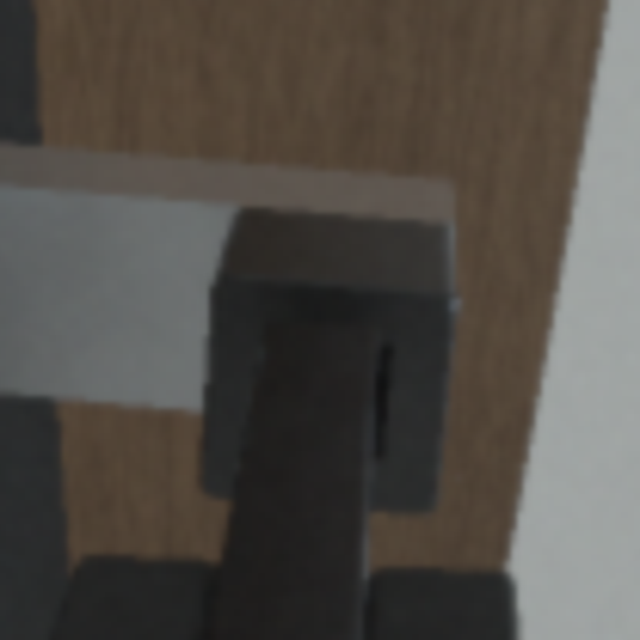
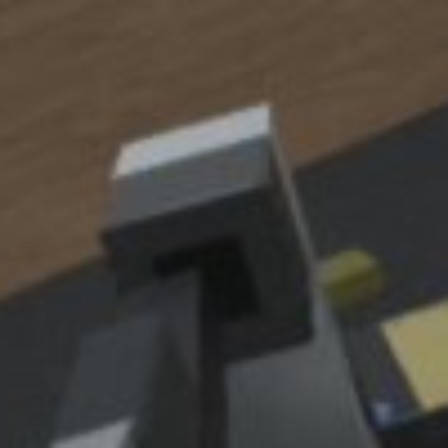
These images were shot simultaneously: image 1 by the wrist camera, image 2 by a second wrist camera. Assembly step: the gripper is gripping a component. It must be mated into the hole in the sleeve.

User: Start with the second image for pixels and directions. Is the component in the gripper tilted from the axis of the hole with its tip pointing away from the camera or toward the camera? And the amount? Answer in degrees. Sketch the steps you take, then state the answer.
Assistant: If it were straight, the component would be seen about 21° from end-on
It's seen about 20° from end-on
Its rear end leans 21 - 20 = 1° toward the camera, so its tip points away from the camera
So: Away, 1°

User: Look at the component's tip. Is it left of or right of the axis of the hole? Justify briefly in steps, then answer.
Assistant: Tip at [174, 316], hole at [207, 286]
Gap along the axis ≈ 5.8 mm
Pushed straight in, it lands at [177, 299]
Its miss has a component of 28.3 px left
Scale that way ≈ 7.99 px/mm
Offset = 28.3 / 7.99 = 3.5 mm
So: Left

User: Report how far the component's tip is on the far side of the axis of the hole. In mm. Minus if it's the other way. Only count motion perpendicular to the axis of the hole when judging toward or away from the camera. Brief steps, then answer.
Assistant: The second image: tip at [174, 316], hole at [207, 286]
The first image: tip at [319, 376], hole at [326, 398]
Let g be the gap along the axis, d the offset away from the second image's camera, and s the offset to the right in the second image
s ≈ -3.5 mm
In the second image it looks 4.0 mm out along the axis: 0.34 g + 0.94 d + 0.02 s = 4.0
In the first image it looks -1.9 mm out along the axis: 0.35 g - 0.36 d + 0.86 s = -1.9
Solving: g = 5.6 mm, d = 2.3 mm
So: 2.3
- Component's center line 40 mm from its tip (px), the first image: [296, 584]
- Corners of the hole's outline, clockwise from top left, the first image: [268, 335], [393, 345], [382, 460], [260, 450]
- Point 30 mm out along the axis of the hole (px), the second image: [197, 381]
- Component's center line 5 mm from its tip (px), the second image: [174, 330]
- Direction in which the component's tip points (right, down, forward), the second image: [-0.01, -0.26, 0.97]
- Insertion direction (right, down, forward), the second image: [0.03, -0.27, 0.96]
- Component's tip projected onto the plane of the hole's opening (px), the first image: [322, 355]

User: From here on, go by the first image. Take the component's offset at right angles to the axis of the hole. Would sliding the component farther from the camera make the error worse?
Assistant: No

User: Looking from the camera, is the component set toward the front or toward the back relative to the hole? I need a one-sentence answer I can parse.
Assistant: It is set toward the front.
